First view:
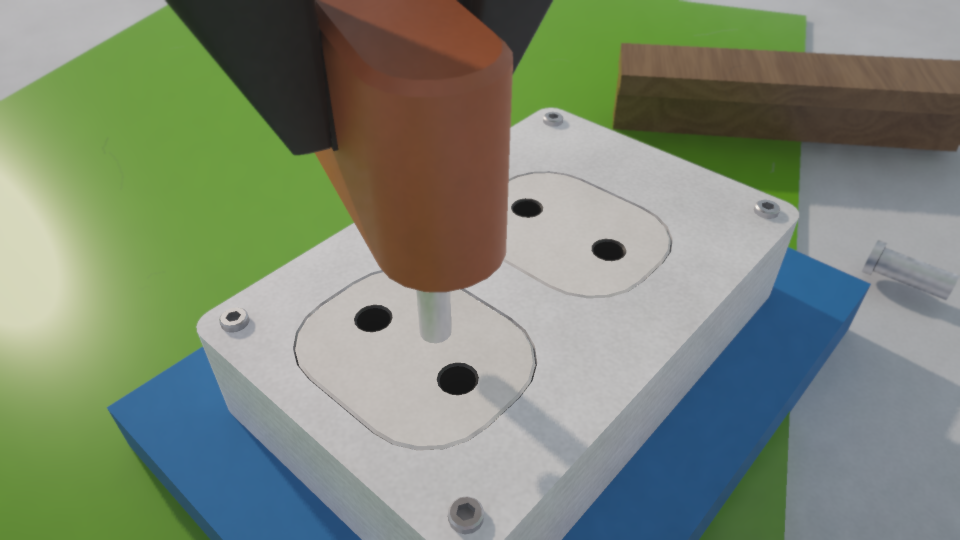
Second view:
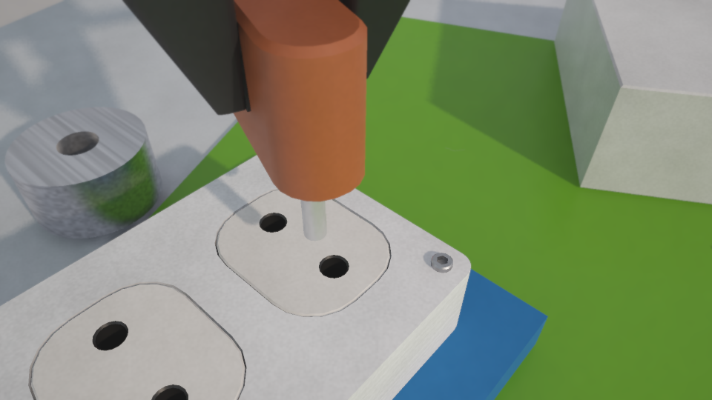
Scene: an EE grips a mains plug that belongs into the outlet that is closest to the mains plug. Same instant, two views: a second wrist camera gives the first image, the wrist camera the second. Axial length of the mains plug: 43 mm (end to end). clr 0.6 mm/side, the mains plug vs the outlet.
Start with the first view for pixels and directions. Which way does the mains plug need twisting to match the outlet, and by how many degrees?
Counterclockwise, 22°

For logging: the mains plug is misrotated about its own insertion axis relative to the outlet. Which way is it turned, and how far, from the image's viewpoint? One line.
clockwise 22 degrees

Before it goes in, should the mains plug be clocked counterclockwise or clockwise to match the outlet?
counterclockwise
